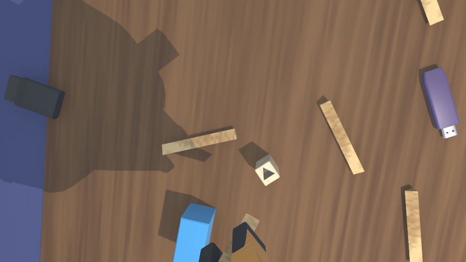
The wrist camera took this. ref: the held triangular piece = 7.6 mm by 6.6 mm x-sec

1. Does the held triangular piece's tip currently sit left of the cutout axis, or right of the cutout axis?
left

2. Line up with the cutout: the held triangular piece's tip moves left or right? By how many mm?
right, 7 mm

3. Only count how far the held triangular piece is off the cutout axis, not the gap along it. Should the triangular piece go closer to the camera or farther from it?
Closer

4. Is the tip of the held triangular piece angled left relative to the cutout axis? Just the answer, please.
no

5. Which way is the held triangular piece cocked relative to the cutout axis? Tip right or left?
right

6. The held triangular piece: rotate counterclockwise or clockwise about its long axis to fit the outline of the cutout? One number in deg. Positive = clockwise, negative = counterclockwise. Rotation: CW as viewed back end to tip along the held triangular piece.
0.9

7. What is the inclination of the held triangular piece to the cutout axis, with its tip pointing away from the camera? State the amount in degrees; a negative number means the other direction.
-9.1
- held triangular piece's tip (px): (251, 220)
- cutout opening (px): (267, 173)

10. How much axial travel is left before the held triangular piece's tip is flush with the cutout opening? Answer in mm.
Can't tell exactly from nearly end-on: about 17 to 39 mm. A side view would settle it.
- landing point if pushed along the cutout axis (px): (254, 197)
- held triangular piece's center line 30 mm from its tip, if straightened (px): (247, 247)
